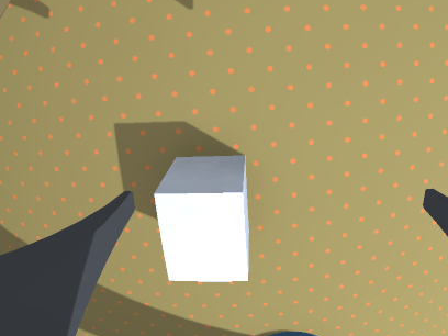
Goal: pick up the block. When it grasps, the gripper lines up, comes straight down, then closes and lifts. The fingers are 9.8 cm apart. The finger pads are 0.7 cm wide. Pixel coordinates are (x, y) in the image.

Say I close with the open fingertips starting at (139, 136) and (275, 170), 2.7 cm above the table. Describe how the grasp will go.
It slips out as the fingers close.
